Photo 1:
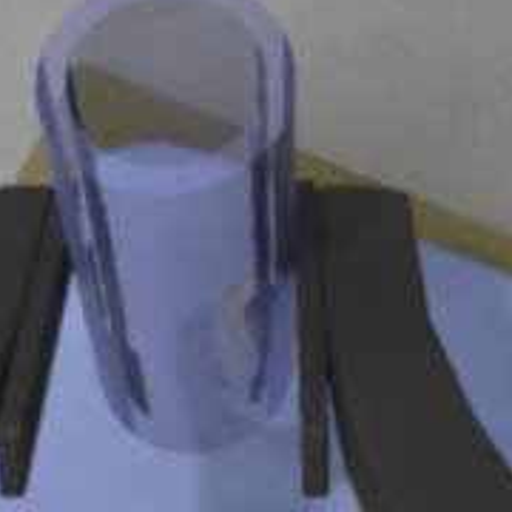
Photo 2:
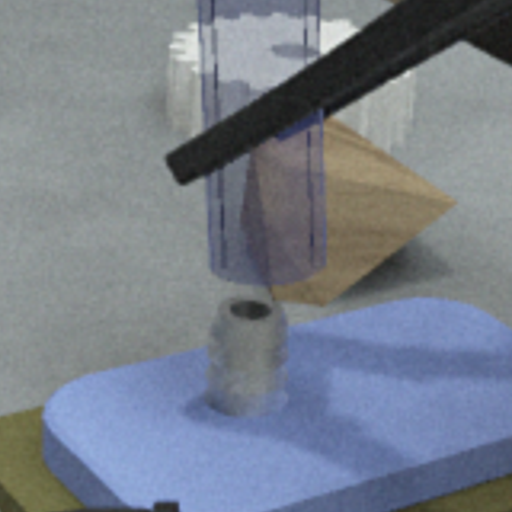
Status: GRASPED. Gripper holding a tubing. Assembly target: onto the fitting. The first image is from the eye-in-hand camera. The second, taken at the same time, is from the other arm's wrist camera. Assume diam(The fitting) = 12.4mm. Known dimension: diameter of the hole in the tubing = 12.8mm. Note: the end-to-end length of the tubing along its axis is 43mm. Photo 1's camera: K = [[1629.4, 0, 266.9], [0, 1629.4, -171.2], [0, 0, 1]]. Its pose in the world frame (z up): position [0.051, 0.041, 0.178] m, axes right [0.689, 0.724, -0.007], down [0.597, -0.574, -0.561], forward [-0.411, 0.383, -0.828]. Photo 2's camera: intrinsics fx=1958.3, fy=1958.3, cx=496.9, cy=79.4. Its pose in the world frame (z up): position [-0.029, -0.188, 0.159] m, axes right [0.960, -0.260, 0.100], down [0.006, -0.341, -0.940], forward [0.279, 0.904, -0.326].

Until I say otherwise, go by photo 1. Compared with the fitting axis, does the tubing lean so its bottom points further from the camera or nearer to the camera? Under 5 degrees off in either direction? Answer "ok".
nearer
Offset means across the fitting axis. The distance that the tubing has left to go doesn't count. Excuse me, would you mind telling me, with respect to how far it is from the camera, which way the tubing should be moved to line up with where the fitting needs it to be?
Farther from the camera
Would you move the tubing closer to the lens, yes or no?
No
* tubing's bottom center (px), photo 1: (196, 355)
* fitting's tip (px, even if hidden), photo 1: (277, 317)
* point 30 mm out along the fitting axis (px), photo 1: (277, 195)
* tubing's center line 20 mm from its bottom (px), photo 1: (184, 246)
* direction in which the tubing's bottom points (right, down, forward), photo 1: [0.01, 0.65, 0.76]
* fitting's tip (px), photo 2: (250, 310)
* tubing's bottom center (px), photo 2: (268, 264)
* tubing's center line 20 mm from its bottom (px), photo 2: (263, 130)
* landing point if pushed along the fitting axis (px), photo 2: (263, 340)
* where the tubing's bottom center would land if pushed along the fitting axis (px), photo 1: (201, 395)
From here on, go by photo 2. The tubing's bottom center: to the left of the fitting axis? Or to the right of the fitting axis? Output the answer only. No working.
right
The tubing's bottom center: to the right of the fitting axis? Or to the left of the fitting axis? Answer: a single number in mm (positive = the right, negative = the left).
2.1
